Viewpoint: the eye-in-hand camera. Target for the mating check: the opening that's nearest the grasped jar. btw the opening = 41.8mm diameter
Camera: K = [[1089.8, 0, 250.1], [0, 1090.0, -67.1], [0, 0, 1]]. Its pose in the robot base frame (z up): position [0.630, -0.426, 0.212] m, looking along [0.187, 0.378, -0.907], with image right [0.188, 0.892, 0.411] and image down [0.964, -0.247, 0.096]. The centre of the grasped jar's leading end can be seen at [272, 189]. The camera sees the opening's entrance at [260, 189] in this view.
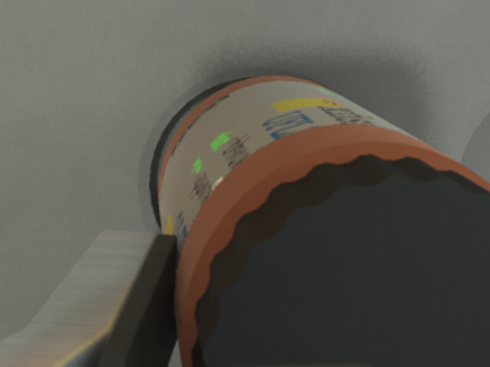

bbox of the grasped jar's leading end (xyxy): [170, 86, 372, 292]
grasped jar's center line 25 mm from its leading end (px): [294, 221]
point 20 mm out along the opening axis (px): [254, 230]
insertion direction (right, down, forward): [0.06, -0.11, 0.99]
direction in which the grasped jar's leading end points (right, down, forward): [-0.11, 0.04, 0.99]
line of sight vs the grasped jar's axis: 13°
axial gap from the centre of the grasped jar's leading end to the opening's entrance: 11 mm
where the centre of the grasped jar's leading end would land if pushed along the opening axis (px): [275, 168]
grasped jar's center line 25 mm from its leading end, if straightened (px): [265, 246]

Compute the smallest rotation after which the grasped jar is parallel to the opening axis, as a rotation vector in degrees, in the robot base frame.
[12, 5, 4]

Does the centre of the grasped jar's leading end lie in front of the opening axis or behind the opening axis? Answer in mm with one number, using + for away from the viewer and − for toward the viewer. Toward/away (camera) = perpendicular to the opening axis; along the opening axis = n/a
-4

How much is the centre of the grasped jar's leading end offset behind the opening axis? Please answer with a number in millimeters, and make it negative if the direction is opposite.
-4

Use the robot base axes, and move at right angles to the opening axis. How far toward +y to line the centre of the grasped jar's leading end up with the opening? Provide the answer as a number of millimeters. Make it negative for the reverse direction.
-3

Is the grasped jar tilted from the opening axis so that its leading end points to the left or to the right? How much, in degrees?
9° left

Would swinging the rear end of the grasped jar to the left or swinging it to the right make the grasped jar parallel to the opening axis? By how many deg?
9° left

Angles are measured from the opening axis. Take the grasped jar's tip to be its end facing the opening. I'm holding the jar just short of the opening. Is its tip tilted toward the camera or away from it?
Away from the camera.

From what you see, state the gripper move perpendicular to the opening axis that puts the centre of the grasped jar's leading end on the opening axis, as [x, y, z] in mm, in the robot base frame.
[3.4, -3.0, -1.2]

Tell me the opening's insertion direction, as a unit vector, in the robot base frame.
[0.09, 0.46, -0.88]
